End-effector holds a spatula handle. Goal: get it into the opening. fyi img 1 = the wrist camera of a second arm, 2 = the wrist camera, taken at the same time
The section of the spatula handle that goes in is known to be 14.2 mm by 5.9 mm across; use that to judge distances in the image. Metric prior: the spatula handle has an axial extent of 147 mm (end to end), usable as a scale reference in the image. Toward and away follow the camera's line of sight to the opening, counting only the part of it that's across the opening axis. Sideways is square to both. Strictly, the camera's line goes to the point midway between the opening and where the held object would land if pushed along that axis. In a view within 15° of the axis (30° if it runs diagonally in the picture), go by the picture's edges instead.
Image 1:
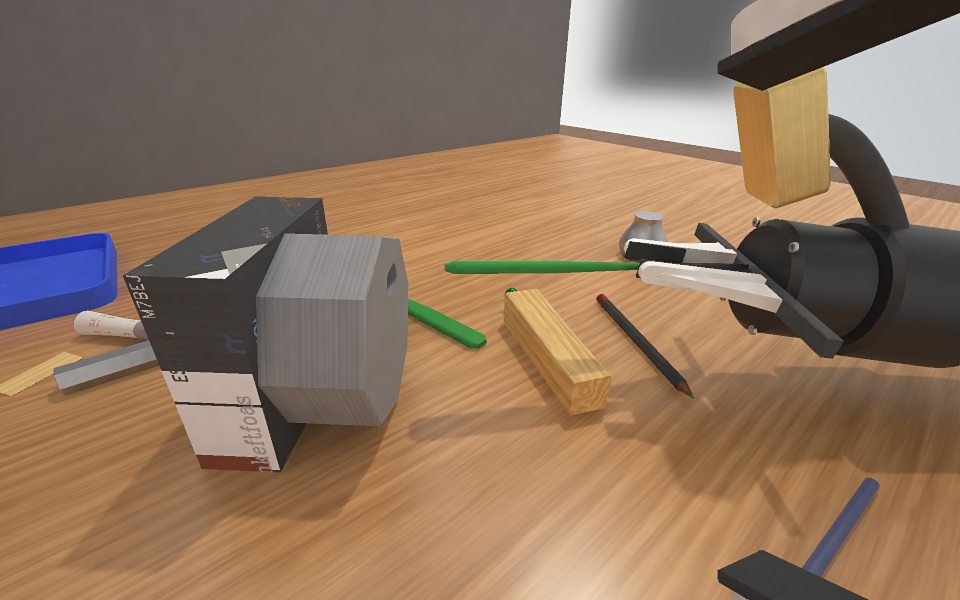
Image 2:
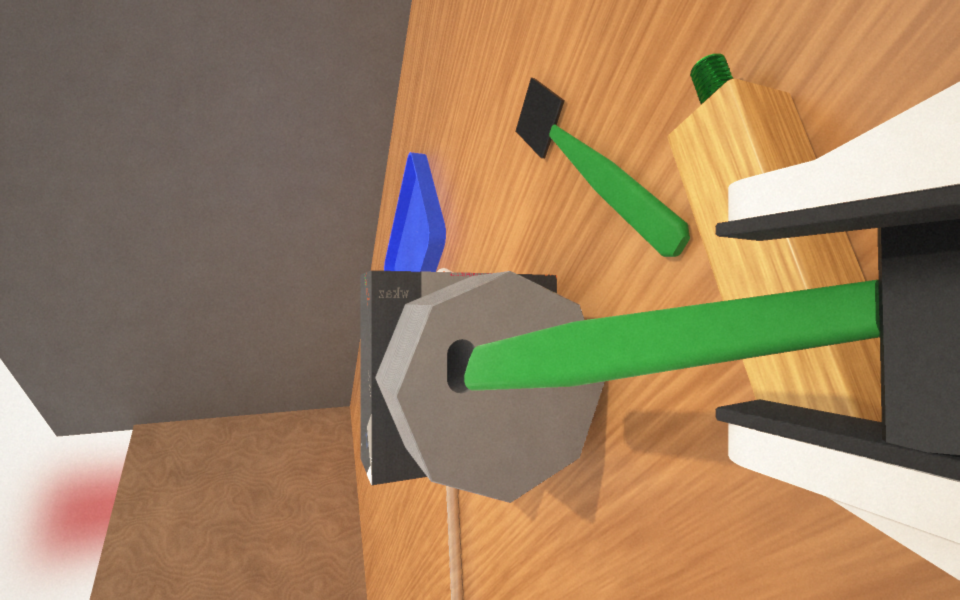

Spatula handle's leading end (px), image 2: [471, 368]
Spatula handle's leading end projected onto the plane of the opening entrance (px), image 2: [447, 359]
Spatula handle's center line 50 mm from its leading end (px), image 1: [548, 266]
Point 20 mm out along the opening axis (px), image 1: [434, 280]
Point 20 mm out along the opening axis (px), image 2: [482, 374]
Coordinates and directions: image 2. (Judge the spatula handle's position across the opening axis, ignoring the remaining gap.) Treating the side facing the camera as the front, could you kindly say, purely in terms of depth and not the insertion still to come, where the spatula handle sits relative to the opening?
In front of it
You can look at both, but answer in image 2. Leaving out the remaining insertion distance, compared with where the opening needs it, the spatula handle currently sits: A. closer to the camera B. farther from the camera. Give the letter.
A
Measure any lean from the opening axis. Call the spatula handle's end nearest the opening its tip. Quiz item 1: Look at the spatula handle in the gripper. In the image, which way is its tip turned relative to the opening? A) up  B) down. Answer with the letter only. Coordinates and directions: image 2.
B
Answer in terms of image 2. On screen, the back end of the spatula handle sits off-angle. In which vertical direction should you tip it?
Down
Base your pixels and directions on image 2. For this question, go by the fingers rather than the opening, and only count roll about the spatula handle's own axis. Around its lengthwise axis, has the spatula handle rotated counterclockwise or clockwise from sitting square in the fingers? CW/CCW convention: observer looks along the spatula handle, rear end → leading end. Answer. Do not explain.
Clockwise
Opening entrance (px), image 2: [461, 366]
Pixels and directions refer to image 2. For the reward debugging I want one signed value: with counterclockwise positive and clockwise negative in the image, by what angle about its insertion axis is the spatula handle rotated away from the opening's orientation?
-22°
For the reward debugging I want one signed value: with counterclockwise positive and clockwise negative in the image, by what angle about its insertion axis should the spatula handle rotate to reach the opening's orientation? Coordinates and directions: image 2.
22°
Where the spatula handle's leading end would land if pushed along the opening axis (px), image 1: [392, 265]
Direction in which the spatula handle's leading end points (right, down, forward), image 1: [-0.99, 0.02, -0.16]
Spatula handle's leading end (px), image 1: [445, 267]
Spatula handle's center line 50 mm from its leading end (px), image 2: [565, 354]
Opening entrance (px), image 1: [391, 279]
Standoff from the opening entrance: 24.8 mm
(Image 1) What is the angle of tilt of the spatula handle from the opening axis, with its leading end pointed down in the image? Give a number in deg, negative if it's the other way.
2
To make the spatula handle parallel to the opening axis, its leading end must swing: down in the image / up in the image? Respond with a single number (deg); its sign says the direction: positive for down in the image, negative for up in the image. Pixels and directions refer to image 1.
-2
